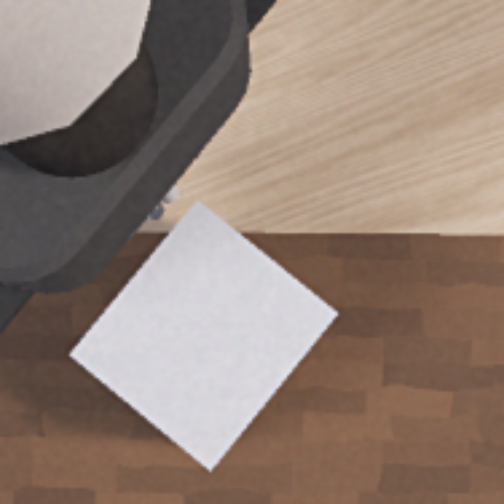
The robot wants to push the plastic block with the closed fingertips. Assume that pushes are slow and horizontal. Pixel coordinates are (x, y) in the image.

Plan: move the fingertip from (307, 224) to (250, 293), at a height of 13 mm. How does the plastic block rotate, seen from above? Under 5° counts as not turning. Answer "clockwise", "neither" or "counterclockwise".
neither

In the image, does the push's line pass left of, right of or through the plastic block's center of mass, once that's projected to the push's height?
Through it

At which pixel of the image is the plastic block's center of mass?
(211, 336)

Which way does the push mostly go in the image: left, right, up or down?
down
